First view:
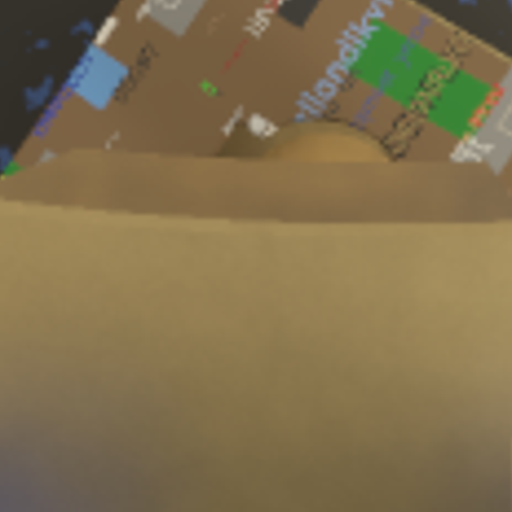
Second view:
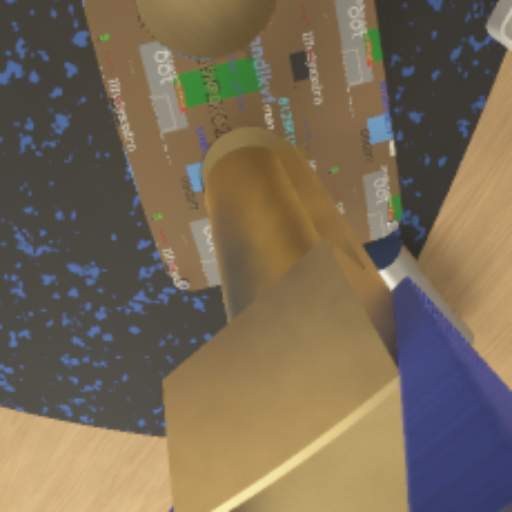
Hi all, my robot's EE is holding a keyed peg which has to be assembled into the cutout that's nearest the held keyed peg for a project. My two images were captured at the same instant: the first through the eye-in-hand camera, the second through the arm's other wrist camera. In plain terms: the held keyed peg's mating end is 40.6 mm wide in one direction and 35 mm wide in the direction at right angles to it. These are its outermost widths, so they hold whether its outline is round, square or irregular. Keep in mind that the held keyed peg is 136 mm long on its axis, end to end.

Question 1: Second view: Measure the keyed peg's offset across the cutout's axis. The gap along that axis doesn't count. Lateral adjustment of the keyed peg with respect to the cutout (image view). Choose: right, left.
Right

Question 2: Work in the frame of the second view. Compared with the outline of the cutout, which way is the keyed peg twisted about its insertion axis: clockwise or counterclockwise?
It's twisted counterclockwise.

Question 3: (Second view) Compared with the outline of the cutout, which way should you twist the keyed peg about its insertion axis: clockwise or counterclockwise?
Twist it clockwise.
